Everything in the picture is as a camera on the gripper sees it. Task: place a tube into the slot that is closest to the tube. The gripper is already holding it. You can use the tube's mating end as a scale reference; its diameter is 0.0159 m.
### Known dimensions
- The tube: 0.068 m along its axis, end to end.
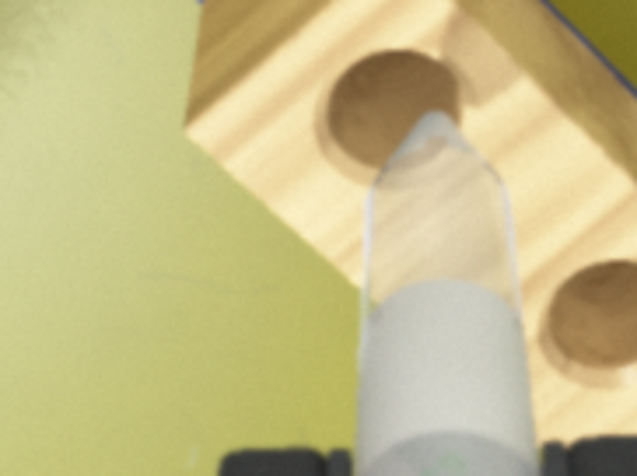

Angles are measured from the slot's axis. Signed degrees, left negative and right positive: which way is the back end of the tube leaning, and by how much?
-4°

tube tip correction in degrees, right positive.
-4

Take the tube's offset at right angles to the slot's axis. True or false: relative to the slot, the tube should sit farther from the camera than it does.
False

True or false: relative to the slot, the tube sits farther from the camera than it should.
True

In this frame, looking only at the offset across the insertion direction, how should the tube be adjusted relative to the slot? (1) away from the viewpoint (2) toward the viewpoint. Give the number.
2

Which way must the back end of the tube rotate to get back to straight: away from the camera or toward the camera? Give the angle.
Toward the camera, 2°

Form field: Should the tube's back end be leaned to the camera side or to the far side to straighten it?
The back end should be leaned 2° to the camera side.

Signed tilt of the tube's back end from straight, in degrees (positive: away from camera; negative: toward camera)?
+2°

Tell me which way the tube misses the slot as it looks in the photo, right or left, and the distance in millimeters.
Right, 4.5 millimeters

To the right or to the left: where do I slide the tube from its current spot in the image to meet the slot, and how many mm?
To the left, 4.5 mm

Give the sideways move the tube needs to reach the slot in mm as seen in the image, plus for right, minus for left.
-4.5 mm
